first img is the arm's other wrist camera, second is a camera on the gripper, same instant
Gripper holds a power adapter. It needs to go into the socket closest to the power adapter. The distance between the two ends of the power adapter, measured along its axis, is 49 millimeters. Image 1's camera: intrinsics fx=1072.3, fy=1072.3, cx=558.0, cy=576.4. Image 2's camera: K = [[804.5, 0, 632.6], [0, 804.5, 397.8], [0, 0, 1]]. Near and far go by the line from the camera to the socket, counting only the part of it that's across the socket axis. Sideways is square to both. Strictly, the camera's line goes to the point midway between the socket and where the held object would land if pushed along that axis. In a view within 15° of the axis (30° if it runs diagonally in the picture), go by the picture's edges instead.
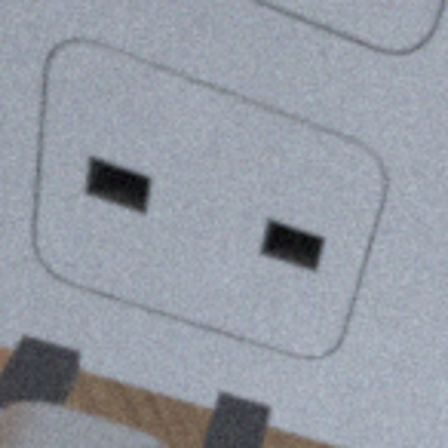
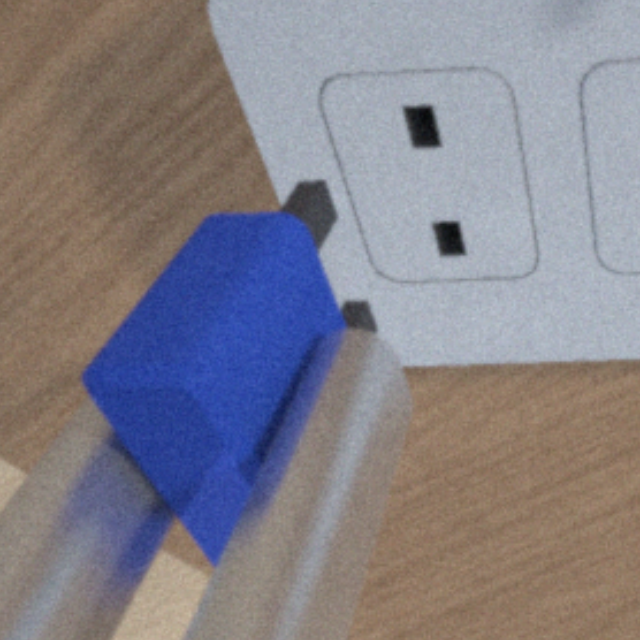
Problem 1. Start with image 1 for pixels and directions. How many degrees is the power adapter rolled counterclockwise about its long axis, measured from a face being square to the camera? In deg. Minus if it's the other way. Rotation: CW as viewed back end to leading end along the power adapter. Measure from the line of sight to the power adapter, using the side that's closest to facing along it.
9

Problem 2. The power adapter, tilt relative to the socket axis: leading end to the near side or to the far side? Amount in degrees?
1° to the near side

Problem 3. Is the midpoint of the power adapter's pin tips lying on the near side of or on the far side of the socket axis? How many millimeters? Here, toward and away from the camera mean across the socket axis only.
11 mm to the far side
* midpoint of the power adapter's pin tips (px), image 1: (150, 382)
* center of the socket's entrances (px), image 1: (207, 216)
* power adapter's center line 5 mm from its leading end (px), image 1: (140, 407)
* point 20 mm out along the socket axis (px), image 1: (168, 293)
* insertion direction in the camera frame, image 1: [-0.02, -0.69, 0.73]
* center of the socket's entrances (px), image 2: (436, 186)
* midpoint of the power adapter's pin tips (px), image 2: (342, 258)
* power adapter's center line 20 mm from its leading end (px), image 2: (300, 339)
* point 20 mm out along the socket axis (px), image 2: (412, 245)
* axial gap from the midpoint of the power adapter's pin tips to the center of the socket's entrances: 23 mm
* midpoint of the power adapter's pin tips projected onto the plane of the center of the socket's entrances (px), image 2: (377, 189)
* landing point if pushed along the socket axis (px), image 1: (194, 288)
